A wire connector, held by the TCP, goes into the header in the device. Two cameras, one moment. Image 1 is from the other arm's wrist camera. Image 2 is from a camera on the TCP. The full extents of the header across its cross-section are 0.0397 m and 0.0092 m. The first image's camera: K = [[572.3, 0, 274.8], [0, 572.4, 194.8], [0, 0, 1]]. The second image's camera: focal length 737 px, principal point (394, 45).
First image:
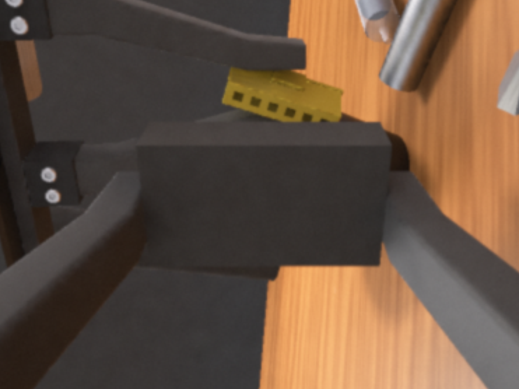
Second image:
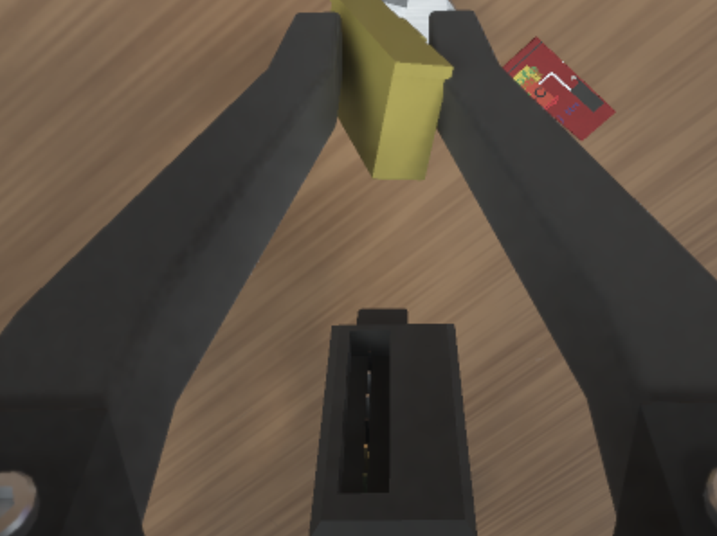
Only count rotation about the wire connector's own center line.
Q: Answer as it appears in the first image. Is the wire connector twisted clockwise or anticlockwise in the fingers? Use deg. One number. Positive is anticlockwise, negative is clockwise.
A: -17.8
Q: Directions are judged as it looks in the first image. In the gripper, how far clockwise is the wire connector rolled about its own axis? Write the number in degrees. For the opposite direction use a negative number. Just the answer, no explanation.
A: 17.8
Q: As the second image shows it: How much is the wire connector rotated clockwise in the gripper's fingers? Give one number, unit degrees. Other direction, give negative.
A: -17.8
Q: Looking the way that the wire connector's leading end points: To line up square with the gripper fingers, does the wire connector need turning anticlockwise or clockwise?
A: clockwise
